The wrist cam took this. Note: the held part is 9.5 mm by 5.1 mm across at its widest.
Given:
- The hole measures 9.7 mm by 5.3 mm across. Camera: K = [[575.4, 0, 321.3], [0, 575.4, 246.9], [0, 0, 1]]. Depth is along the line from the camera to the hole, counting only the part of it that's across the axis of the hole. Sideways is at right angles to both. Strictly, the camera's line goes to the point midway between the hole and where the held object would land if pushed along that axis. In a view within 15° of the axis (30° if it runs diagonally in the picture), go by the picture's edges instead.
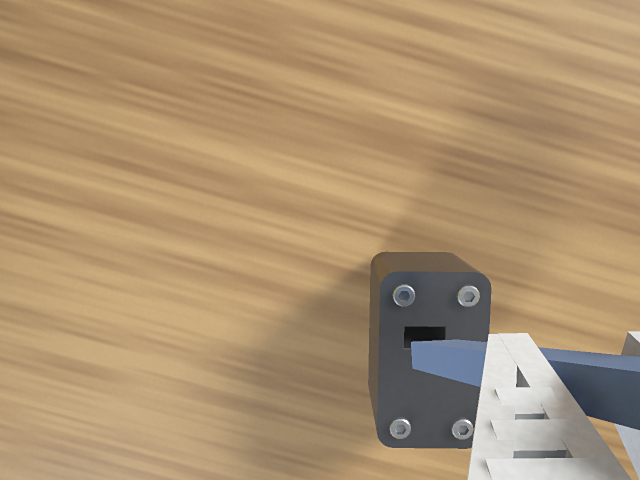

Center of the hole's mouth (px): (424, 337)
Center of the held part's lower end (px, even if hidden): (434, 353)
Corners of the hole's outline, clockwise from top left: (404, 326), (445, 327), (445, 348), (403, 348)
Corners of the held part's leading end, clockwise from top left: (413, 344), (453, 342), (454, 362), (414, 364)
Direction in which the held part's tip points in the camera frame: [-0.17, 0.12, 0.98]
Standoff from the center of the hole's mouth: 23 mm
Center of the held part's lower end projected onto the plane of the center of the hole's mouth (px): (415, 321)
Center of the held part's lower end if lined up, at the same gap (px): (444, 373)
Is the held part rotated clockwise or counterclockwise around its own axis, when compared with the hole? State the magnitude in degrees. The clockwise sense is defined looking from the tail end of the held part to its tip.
Counterclockwise, 2 degrees
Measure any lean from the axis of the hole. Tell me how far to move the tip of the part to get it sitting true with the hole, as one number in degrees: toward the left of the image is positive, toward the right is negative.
-16°
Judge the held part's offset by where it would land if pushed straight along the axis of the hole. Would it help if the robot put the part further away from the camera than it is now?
Yes
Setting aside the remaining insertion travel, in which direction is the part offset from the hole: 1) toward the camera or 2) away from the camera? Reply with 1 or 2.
1
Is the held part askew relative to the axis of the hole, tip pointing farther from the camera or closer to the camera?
Farther
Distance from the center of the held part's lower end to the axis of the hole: 5 mm
